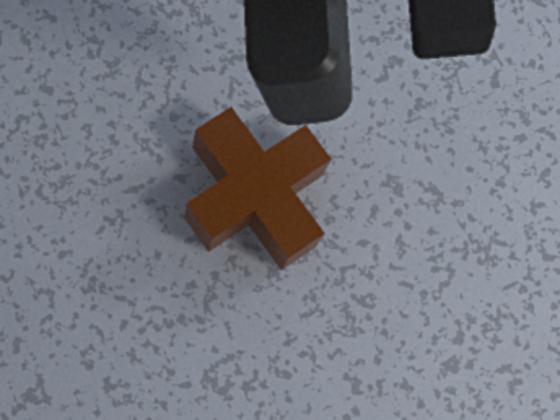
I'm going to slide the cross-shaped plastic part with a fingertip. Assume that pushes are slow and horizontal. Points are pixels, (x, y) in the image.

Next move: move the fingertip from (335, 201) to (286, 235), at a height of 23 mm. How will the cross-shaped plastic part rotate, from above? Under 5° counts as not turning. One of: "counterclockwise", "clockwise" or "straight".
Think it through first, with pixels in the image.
In the image, it goes mostly left.
The center of mass is at (256, 189).
The push's line passes below the center of mass.
Pushing left, below the center of mass, turns it clockwise.
Answer: clockwise
